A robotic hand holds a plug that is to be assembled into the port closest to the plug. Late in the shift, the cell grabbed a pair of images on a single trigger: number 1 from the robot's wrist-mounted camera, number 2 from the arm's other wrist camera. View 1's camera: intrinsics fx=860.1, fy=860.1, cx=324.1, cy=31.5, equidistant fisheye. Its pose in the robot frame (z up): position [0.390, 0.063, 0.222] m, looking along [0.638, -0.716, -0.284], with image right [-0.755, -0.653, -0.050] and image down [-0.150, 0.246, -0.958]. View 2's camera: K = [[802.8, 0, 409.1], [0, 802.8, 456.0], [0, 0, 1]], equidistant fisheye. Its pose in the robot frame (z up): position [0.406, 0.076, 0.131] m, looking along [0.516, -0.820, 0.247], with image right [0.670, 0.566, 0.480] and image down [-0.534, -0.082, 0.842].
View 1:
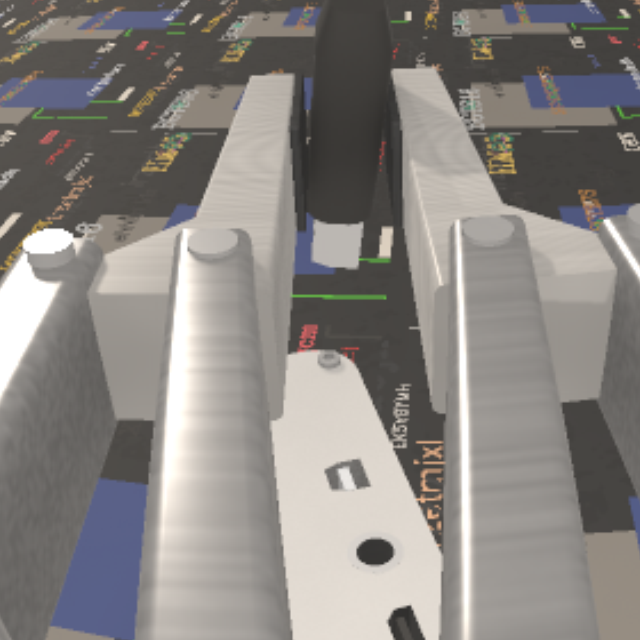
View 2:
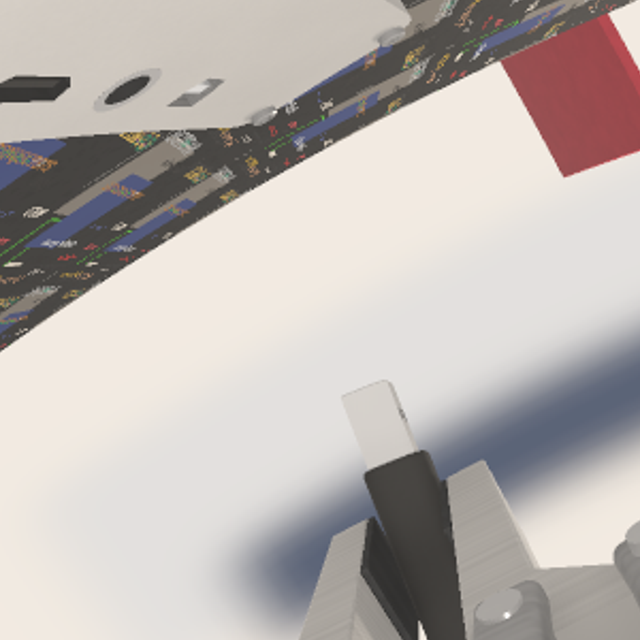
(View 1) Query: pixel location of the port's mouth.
(346, 475)
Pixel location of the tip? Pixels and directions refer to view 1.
(334, 249)
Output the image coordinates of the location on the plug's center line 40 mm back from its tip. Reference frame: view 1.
(352, 51)
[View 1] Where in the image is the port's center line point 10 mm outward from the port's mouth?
(344, 440)
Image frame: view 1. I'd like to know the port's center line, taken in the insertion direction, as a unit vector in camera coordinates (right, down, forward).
[0.05, 0.96, 0.28]
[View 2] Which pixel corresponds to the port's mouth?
(198, 92)
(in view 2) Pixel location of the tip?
(367, 389)
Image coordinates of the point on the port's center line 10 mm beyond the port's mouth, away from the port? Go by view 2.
(228, 146)
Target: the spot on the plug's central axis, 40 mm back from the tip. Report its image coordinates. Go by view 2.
(462, 631)
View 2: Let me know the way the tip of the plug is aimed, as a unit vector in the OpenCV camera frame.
[-0.36, -0.93, 0.05]
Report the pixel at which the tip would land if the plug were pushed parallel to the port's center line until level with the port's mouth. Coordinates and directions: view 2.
(197, 92)
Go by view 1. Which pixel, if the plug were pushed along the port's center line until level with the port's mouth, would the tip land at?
(346, 476)
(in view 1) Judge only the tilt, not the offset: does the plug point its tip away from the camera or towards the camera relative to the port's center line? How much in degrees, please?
Away, 19 degrees
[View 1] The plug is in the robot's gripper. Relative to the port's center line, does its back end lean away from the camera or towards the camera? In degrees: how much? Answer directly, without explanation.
Towards, 19 degrees
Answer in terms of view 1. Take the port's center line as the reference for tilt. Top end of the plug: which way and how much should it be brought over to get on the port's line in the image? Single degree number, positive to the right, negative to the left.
-5°
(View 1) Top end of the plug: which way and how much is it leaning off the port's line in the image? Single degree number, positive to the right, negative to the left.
5°
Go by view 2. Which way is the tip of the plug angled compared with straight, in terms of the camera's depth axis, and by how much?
Away from the camera, 17°
